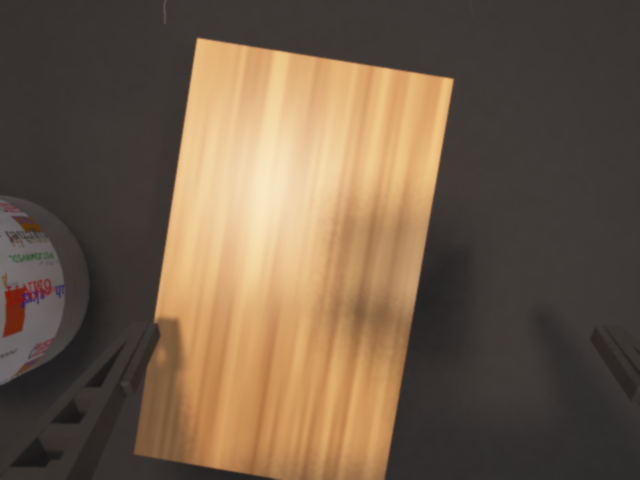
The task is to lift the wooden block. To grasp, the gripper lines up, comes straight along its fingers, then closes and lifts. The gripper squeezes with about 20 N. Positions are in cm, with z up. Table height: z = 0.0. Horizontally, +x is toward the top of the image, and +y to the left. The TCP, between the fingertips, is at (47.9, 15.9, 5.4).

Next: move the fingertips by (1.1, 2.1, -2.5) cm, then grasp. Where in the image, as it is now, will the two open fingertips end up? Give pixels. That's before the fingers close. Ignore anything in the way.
(117, 270) and (464, 272)

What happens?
It's held firmly, and lifts cleanly.
